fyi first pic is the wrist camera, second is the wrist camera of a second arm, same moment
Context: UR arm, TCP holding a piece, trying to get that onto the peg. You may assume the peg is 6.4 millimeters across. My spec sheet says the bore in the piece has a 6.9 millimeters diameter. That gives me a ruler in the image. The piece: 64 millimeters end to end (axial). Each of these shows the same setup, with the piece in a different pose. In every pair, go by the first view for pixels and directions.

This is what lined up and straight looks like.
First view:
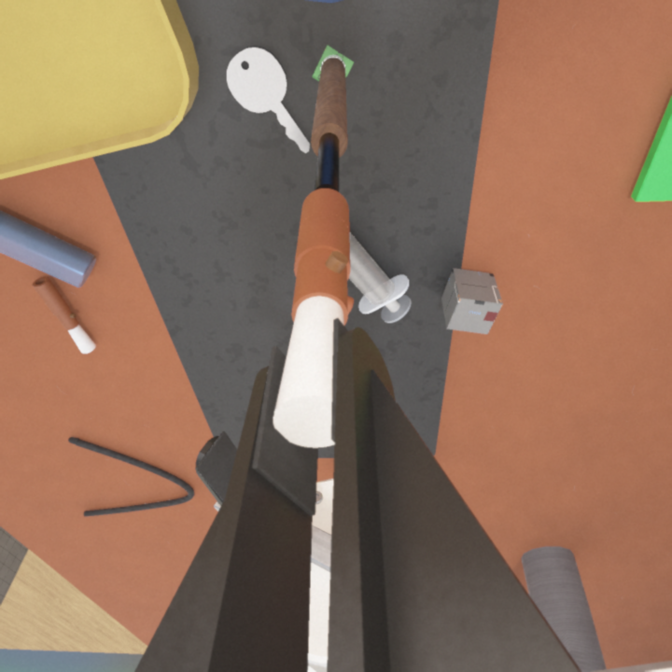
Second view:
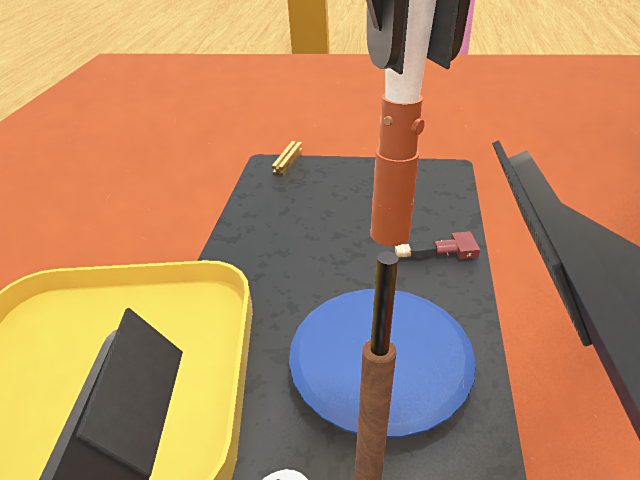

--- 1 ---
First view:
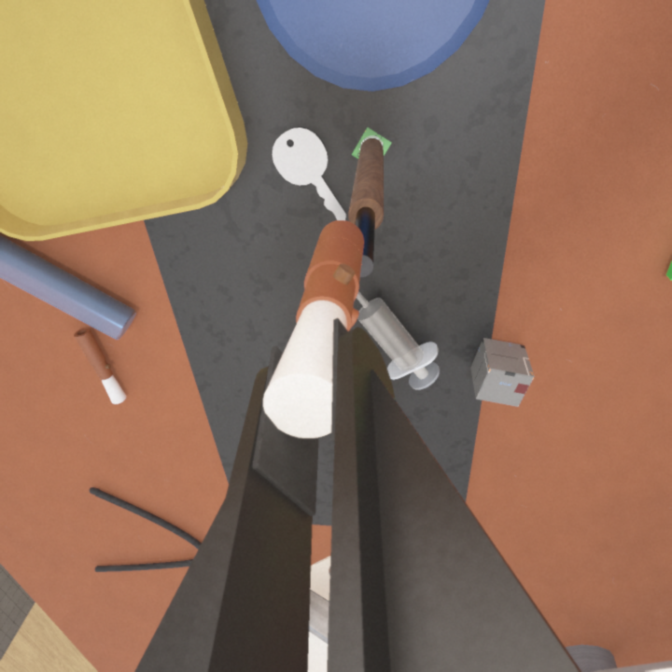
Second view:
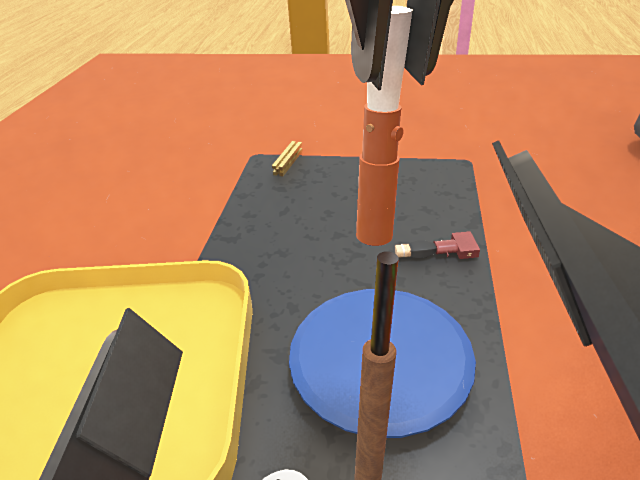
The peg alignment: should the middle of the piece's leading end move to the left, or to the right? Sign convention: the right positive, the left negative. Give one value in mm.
+5.8
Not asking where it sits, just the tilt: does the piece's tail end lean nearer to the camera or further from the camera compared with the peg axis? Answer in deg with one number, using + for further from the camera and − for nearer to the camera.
-2
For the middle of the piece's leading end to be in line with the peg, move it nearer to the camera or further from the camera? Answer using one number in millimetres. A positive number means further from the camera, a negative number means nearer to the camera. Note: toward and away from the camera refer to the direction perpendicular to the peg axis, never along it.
+6.8
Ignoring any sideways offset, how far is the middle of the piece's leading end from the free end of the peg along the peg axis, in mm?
2.0 mm
